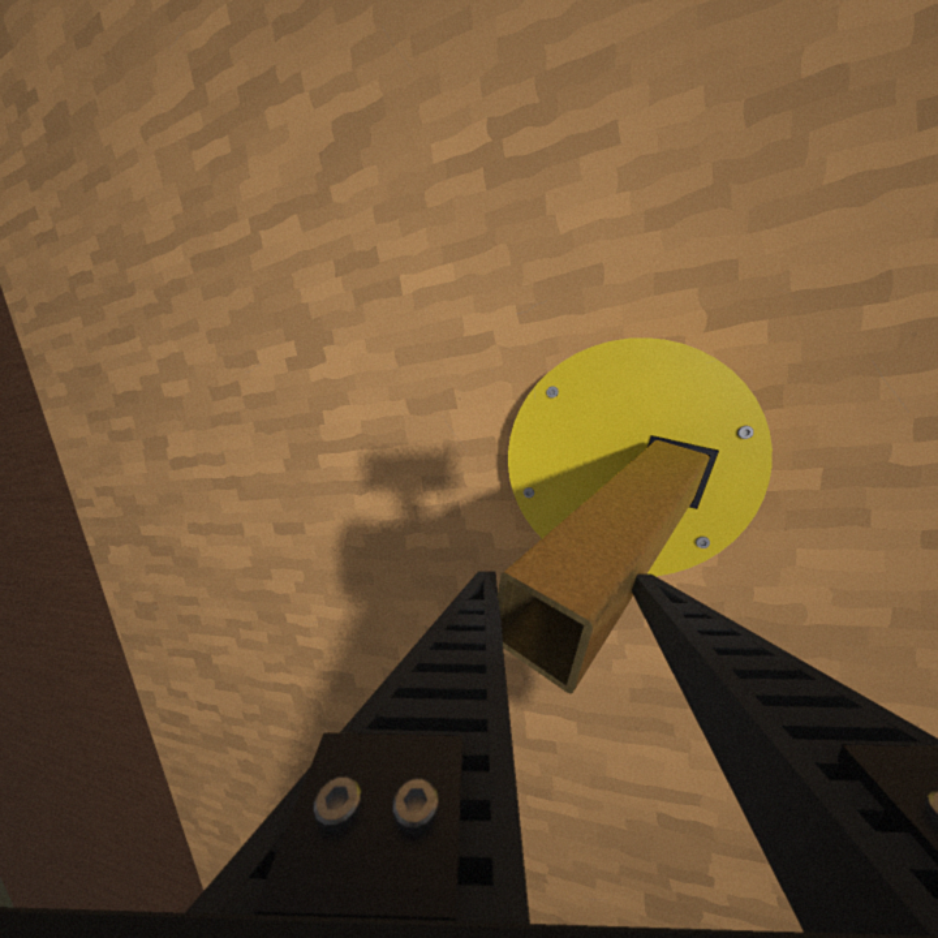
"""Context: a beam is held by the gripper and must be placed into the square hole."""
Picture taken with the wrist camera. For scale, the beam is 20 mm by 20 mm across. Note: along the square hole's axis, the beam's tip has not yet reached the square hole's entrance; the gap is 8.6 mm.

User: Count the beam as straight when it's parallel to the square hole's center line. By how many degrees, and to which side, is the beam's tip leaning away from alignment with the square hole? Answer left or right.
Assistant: 18.7 degrees, right
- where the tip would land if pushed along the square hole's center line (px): [670, 465]
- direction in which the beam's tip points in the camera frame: [0.63, -0.30, 0.72]
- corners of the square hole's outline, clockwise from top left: [655, 442], [710, 455], [693, 502], [640, 489]
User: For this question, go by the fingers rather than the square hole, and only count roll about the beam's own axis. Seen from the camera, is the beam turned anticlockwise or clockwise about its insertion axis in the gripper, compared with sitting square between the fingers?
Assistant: Clockwise
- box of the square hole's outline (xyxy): [640, 442, 710, 502]
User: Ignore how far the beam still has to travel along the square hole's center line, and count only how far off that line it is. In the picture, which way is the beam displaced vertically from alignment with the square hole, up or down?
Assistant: Up
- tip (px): [673, 470]
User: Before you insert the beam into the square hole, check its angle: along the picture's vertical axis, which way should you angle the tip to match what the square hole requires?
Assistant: Down
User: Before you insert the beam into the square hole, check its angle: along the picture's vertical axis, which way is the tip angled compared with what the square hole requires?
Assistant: Up
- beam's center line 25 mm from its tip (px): [654, 492]
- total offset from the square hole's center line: 3.2 mm
